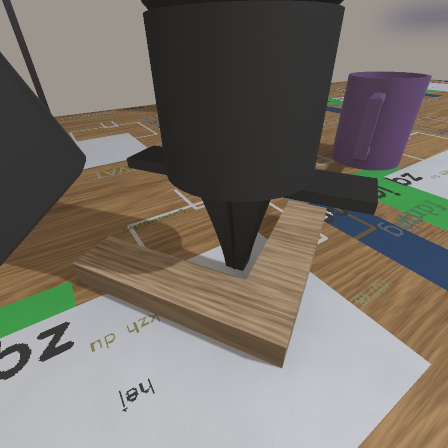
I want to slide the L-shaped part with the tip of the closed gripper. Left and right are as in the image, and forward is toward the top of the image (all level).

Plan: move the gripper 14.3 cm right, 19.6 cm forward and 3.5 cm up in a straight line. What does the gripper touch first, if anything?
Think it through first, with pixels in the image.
Path of the gripper's tip: (237, 263) to (354, 122)
Height above the table: 0.7 cm to 4.3 cm
After 3.4 cm, a finger hits the L-shaped part at (275, 224).
Answer: The L-shaped part
